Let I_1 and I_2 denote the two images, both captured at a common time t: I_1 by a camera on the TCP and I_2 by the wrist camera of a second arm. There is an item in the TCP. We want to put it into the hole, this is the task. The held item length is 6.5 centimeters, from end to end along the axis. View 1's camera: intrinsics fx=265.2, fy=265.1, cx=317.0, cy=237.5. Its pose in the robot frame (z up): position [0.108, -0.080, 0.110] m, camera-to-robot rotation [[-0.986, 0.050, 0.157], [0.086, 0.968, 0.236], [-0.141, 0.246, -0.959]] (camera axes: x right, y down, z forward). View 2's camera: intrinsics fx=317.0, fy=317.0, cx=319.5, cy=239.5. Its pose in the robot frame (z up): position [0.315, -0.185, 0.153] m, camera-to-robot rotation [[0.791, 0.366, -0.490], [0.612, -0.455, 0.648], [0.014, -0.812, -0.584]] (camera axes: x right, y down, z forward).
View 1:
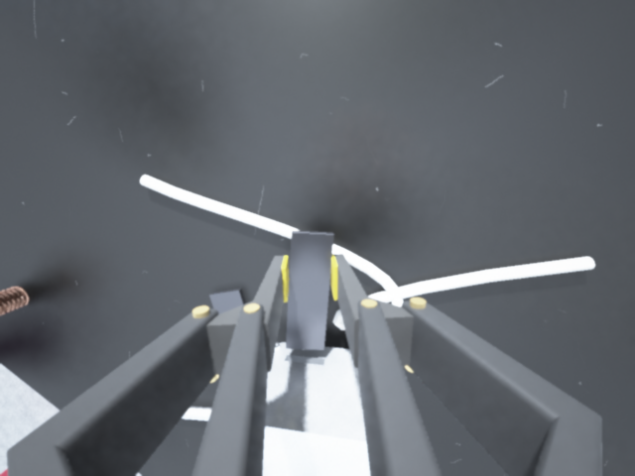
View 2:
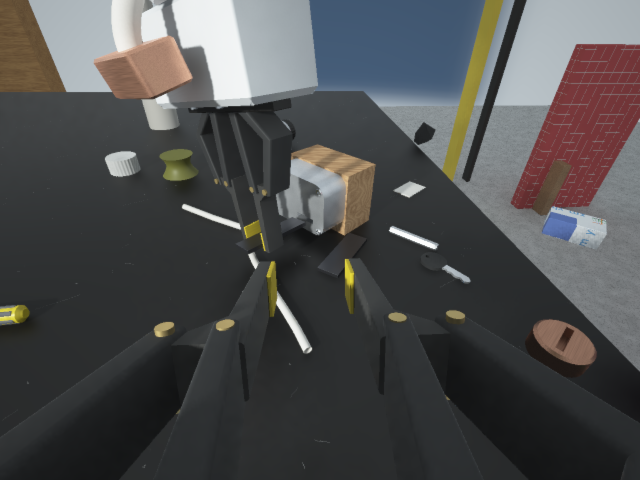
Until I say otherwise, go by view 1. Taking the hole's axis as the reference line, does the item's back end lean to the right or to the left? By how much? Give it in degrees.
Right, 3°

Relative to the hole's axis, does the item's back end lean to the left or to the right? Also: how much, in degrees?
Right, 3°

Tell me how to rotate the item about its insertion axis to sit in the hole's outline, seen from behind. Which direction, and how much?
Clockwise, 10 degrees

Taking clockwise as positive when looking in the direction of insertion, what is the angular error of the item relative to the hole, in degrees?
-10°

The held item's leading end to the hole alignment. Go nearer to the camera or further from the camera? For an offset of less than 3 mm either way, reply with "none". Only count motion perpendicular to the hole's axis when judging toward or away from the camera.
none
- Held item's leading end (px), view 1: [304, 347]
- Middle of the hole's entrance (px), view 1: [304, 359]
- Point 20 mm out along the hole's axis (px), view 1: [305, 328]
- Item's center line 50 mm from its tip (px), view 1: [310, 260]
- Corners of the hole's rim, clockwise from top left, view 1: [286, 354], [325, 359], [323, 365], [284, 360]
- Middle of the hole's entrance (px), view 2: [304, 218]
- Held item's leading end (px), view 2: [299, 221]
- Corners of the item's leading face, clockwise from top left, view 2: [292, 216], [305, 221], [306, 225], [292, 220]
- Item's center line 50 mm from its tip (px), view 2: [256, 242]
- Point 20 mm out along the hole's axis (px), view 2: [289, 225]
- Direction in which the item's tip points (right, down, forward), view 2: [0.73, -0.41, 0.55]
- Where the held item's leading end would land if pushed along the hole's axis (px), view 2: [304, 218]
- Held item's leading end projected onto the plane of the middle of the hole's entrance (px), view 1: [304, 359]
